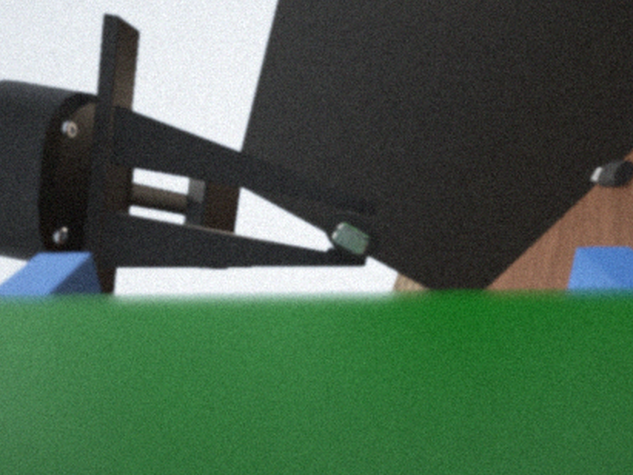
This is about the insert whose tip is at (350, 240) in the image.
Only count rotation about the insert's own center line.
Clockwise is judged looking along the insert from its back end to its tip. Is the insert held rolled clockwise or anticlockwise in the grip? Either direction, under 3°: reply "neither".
anticlockwise
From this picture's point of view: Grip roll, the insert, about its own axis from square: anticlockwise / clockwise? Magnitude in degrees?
18.6° clockwise
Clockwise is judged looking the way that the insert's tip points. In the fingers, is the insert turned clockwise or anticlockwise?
anticlockwise
